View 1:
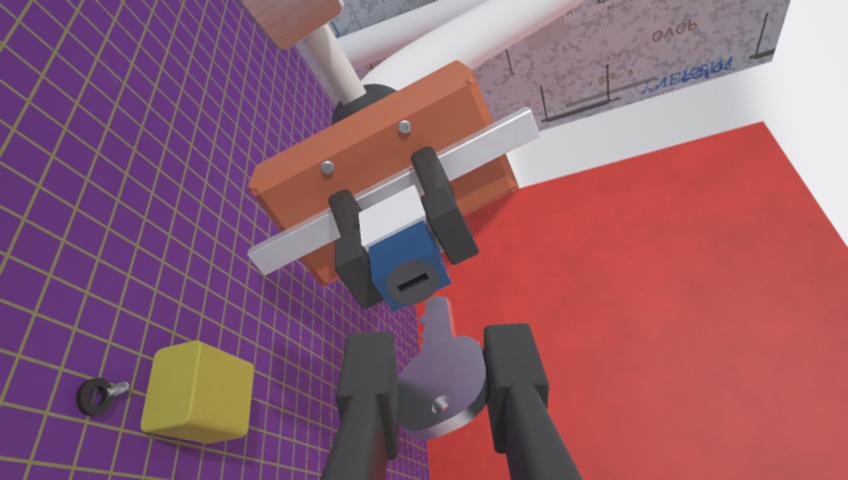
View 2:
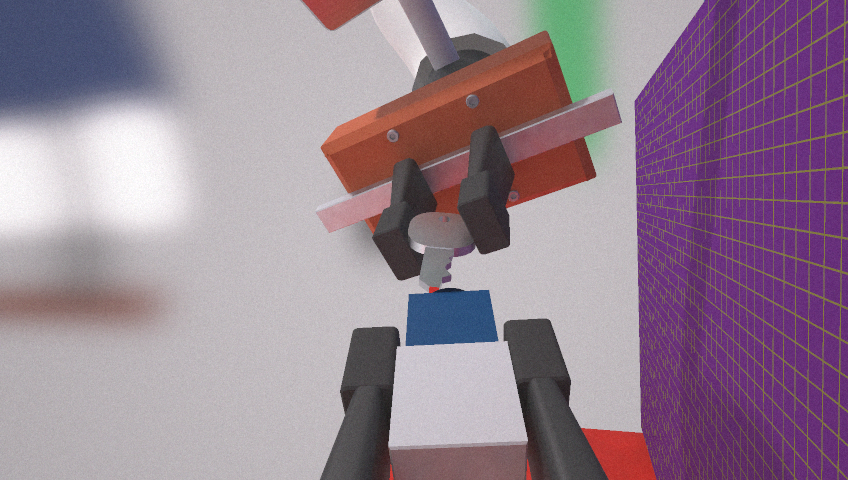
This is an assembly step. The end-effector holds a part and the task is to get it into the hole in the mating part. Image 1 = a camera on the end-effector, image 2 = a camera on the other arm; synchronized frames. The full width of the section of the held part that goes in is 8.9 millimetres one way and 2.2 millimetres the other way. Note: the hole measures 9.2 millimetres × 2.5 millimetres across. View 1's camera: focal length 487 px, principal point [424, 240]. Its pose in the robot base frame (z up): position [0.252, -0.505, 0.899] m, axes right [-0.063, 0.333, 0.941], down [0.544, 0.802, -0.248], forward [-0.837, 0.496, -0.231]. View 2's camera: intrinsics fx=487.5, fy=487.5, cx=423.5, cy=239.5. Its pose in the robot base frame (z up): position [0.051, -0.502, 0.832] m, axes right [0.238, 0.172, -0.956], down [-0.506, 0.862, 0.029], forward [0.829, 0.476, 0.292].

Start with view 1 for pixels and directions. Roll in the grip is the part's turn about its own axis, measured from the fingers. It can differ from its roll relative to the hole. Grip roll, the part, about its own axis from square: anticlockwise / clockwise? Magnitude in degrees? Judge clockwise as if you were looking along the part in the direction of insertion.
28° anticlockwise
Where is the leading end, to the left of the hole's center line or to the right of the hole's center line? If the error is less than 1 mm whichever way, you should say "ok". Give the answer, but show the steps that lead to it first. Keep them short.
Leading end at [432, 301], hole at [412, 282]
Gap along the axis ≈ 11.1 mm
Pushed straight in, it lands at [426, 278]
Its miss has a component of 13.8 px to the right
Scale that way ≈ 3.52 px/mm
Offset = 13.8 / 3.52 = 3.9 mm
Answer: right
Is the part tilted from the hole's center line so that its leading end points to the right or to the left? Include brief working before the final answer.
Leading end at [432, 301]
30 mm back along its center line: [442, 385]
If it were straight, that would be at [457, 383]
The difference has a component of 15.5 px to the left
At about 4.73 px/mm, that's 15.5 / 4.73 = 3.3 mm
Its tail end leans asin(3.3 / 30) = 6° that way, so its leading end points to the right
Answer: right
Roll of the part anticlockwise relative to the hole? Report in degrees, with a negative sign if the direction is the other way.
6
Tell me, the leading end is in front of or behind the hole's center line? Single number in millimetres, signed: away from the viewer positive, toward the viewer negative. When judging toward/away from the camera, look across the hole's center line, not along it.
-0.2
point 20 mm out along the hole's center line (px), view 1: [424, 326]
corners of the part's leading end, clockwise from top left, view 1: [426, 300], [435, 295], [439, 301], [430, 306]
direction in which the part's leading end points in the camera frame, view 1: [-0.05, -0.48, 0.87]
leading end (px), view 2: [434, 290]
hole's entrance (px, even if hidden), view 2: [450, 312]
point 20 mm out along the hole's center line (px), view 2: [447, 269]
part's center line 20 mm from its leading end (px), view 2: [440, 249]
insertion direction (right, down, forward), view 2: [-0.01, 0.48, -0.87]
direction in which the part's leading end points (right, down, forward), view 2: [-0.11, 0.52, -0.85]
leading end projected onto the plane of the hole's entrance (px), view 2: [434, 316]
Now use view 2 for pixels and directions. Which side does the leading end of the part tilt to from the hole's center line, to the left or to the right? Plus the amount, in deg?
6° left
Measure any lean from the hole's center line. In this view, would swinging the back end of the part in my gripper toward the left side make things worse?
No
